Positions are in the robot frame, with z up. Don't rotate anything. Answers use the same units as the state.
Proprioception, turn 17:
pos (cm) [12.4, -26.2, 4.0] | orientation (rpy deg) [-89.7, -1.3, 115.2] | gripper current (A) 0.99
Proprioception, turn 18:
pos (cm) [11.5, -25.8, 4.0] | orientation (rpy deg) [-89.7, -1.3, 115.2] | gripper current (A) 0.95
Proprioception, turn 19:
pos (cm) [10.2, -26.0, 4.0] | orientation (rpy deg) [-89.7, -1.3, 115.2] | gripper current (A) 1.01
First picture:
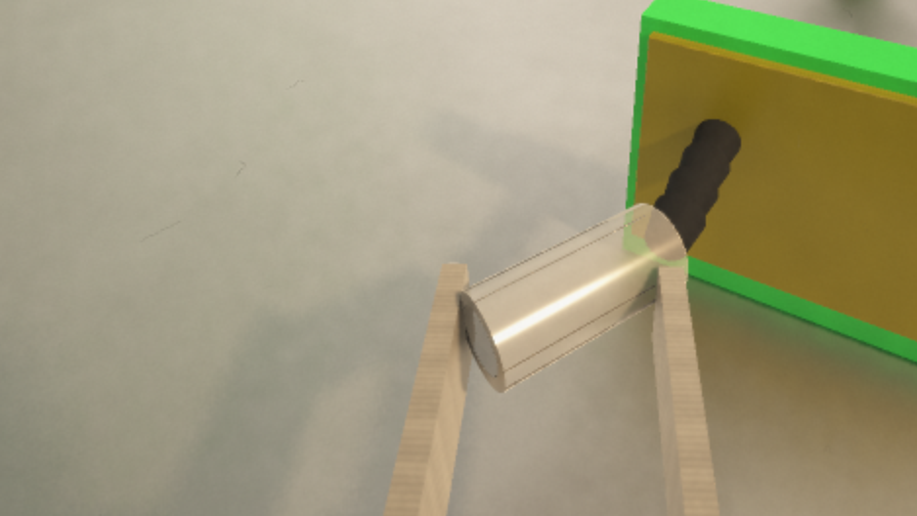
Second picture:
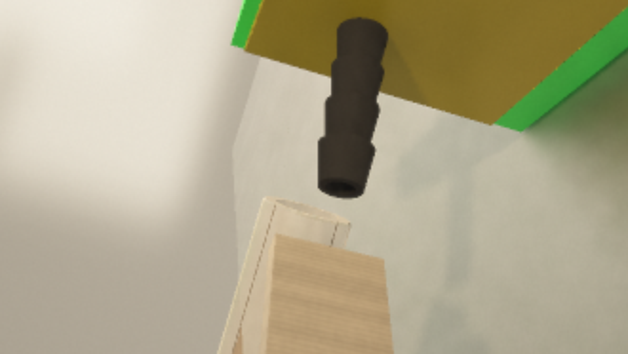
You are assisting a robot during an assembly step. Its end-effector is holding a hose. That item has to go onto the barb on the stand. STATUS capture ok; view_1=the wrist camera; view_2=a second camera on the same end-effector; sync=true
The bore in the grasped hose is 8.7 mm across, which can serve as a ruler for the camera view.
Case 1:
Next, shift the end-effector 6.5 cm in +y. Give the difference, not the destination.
[0.0, 6.5, 0.0]
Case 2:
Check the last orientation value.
[-89.7, -1.3, 115.2]
